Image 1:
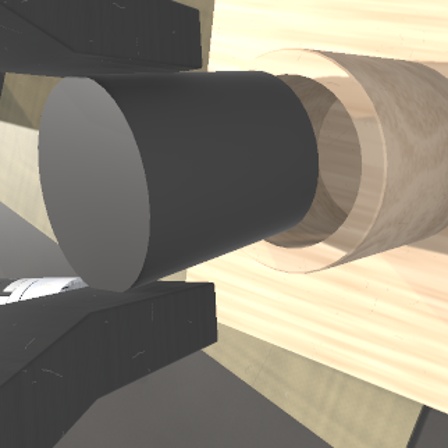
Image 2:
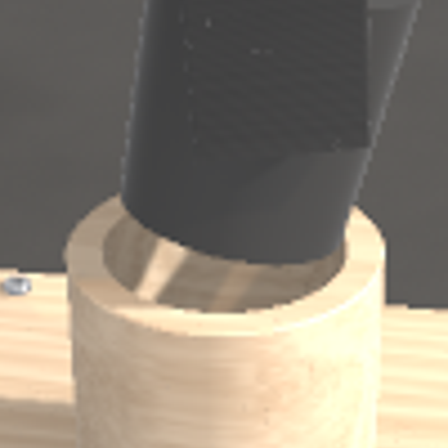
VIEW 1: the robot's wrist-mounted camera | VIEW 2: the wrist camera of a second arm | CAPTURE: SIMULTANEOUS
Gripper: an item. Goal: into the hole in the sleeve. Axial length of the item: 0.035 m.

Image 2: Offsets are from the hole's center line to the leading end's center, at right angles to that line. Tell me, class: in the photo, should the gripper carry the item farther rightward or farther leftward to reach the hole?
It should carry it farther leftward.

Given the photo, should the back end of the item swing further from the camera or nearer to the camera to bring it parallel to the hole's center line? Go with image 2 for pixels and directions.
Nearer

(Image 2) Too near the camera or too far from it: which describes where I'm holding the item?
Too near the camera.

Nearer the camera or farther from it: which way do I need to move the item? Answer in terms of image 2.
Farther from it.

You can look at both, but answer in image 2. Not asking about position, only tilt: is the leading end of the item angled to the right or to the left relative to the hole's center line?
Left

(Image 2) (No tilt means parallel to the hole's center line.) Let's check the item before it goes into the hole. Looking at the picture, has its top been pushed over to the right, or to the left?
Right
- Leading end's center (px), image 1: (261, 152)
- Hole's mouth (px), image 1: (287, 161)
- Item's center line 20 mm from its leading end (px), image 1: (169, 170)
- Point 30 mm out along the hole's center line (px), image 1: (174, 172)
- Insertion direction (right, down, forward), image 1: [0.56, -0.06, 0.83]
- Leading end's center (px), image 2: (231, 213)
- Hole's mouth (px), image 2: (224, 247)
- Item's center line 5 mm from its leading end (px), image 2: (239, 178)
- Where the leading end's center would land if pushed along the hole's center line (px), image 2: (231, 255)
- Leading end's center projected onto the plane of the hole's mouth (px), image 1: (282, 151)

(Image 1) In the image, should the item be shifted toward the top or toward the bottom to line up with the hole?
Toward the bottom

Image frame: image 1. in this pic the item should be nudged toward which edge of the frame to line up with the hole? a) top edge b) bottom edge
b
